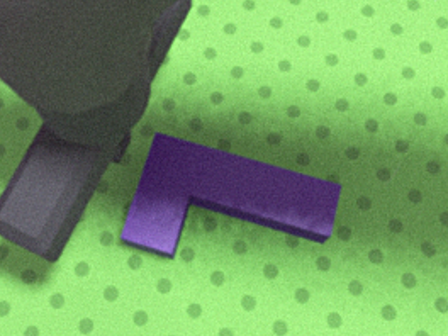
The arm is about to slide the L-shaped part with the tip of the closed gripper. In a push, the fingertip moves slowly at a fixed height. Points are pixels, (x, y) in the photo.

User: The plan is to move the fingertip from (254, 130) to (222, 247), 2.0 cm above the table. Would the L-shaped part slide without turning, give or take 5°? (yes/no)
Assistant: no

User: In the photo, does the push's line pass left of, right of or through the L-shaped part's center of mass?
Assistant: Right of it

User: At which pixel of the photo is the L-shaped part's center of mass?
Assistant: (220, 195)

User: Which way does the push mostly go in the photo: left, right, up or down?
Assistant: down
